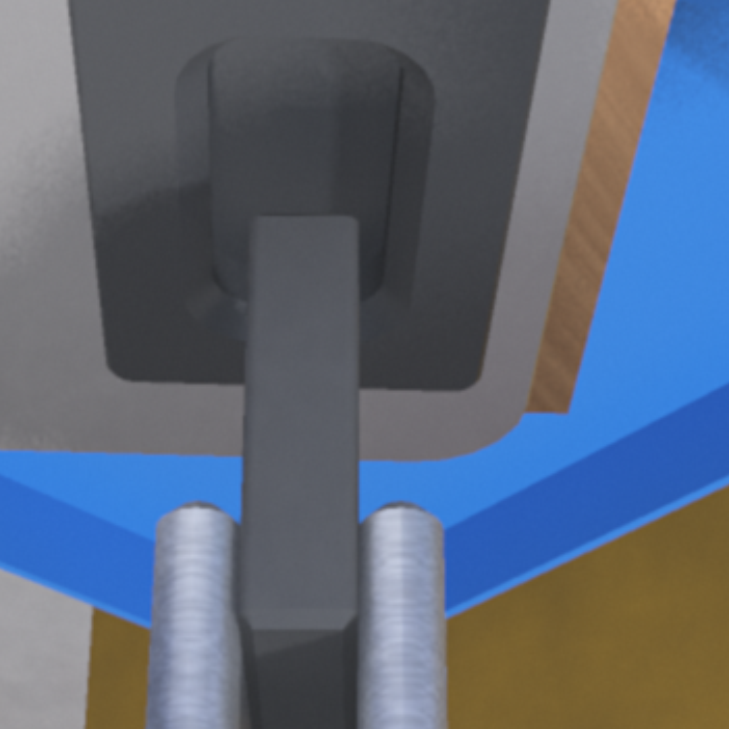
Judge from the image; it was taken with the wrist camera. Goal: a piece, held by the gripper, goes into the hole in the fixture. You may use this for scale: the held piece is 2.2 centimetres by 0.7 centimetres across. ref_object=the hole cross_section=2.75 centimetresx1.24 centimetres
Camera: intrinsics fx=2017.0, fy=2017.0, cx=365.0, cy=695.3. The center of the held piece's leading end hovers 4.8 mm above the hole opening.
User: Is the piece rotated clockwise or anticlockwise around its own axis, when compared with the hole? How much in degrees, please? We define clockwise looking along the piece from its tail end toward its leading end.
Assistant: 3° anticlockwise
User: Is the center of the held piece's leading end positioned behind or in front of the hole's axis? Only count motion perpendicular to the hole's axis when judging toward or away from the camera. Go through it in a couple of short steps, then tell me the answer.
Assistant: Leading end at [308, 309], hole at [301, 206]
Gap along the axis ≈ 4.8 mm
Pushed straight in, it lands at [309, 252]
Its miss has a component of 45.8 px away from the viewer
Scale that way ≈ 9.32 px/mm
Offset = 45.8 / 9.32 = 4.9 mm
Answer: Behind
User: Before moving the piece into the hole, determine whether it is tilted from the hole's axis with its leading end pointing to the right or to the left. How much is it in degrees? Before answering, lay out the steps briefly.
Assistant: Leading end at [308, 309]
30 mm back along its center line: [302, 704]
If it were straight, that would be at [302, 704]
The difference has a component of 0.0 px to the left
At about 16.06 px/mm, that's 0.0 / 16.06 = 0.0 mm
Its tail end leans asin(0.0 / 30) = 0° that way
Answer: 0°
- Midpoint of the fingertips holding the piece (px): [303, 580]
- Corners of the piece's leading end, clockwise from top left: [262, 213], [345, 213], [347, 393], [275, 393]
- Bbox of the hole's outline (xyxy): [205, 57, 407, 330]
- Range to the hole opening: 14.0 cm
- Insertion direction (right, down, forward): [0.00, -0.90, 0.43]
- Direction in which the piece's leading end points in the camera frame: [0.00, -0.90, 0.43]
